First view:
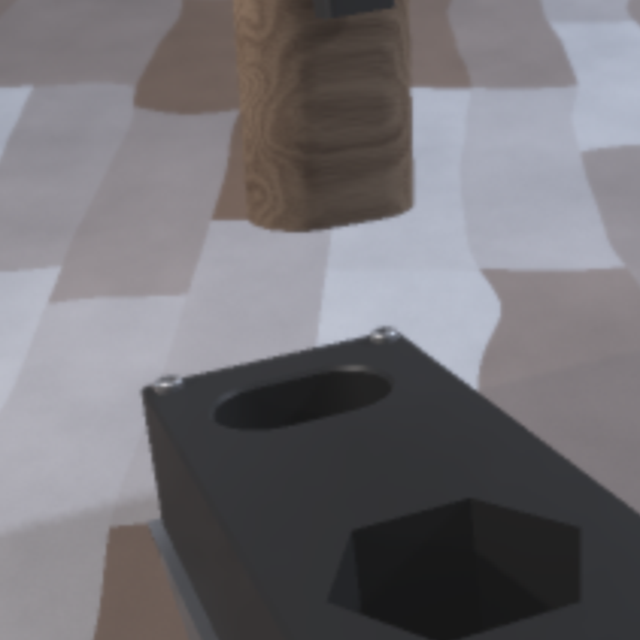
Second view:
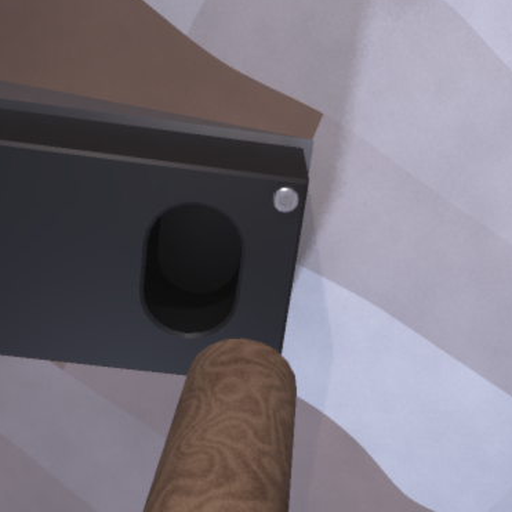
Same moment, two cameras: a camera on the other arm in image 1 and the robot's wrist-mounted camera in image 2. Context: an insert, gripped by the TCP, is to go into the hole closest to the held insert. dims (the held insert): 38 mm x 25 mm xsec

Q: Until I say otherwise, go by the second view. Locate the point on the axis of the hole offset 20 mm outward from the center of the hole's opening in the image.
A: (182, 307)
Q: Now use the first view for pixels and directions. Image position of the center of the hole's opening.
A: (302, 395)
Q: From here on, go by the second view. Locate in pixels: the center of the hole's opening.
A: (191, 272)
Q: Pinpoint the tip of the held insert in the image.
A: (240, 410)
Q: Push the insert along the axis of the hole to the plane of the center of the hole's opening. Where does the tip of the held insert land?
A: (245, 333)
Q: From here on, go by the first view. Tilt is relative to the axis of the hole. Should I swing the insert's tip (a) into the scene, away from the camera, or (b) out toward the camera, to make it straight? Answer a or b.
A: b
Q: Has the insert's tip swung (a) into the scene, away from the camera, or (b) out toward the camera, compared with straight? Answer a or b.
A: a
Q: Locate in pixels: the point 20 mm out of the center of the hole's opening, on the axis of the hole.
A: (291, 306)
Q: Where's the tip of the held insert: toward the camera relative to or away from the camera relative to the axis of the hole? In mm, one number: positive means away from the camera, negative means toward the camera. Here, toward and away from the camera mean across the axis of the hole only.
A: +20.6
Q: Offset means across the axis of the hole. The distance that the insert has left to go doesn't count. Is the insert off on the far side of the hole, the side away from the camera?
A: Yes
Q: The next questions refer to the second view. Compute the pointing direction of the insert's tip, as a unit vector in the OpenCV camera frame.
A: [0.06, -0.34, 0.94]
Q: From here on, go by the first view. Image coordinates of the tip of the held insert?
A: (331, 209)
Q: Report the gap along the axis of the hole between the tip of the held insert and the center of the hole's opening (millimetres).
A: 34.6 mm
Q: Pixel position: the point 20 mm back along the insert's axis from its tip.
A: (327, 121)
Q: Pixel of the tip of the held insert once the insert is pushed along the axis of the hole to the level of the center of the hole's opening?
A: (349, 355)
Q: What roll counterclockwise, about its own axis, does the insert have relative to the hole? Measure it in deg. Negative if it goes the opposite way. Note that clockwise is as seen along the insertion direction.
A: +5.0
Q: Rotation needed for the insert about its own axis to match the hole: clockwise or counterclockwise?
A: clockwise
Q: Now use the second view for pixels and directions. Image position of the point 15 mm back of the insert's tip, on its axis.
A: (232, 456)
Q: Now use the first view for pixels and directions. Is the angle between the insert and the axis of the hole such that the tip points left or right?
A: left
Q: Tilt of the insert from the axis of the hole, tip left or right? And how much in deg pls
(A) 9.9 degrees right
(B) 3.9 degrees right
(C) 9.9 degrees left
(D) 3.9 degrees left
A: D
